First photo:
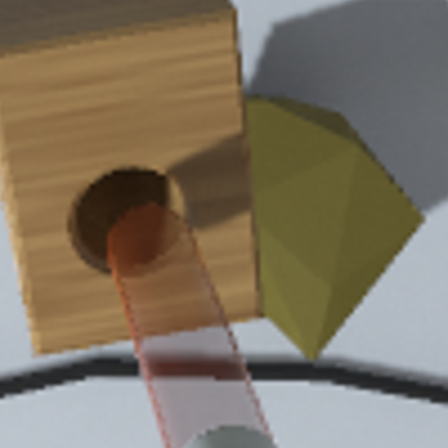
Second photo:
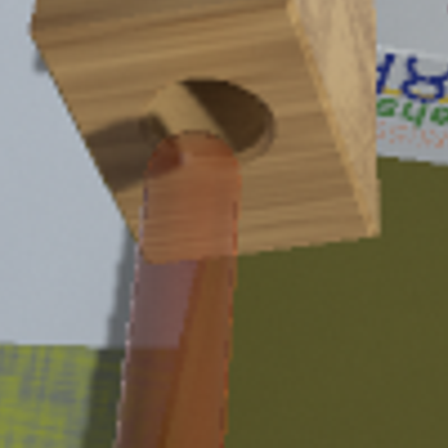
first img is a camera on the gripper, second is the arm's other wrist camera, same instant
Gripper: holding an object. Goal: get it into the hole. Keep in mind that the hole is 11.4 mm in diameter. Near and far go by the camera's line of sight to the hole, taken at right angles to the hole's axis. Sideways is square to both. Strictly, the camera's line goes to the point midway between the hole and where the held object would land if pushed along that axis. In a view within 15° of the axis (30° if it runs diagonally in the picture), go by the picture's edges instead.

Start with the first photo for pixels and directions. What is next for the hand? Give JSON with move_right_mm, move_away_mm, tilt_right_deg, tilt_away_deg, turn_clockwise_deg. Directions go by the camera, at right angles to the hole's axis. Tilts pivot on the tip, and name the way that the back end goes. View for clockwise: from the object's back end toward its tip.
{"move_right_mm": -0.9, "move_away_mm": -0.1, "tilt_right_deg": 0, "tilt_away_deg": 0, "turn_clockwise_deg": 0}

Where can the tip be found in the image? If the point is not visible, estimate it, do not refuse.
(143,228)

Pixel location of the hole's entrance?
(132,221)

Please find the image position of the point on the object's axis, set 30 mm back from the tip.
(203,398)

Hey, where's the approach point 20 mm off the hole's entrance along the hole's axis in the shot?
(168,326)

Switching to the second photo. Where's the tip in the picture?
(196,142)

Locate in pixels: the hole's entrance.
(206,125)

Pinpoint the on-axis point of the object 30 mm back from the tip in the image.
(172,410)

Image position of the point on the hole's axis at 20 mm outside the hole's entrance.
(192,294)

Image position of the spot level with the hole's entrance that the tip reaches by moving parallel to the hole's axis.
(198,127)

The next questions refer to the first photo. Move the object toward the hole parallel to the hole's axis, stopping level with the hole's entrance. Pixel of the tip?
(140,219)
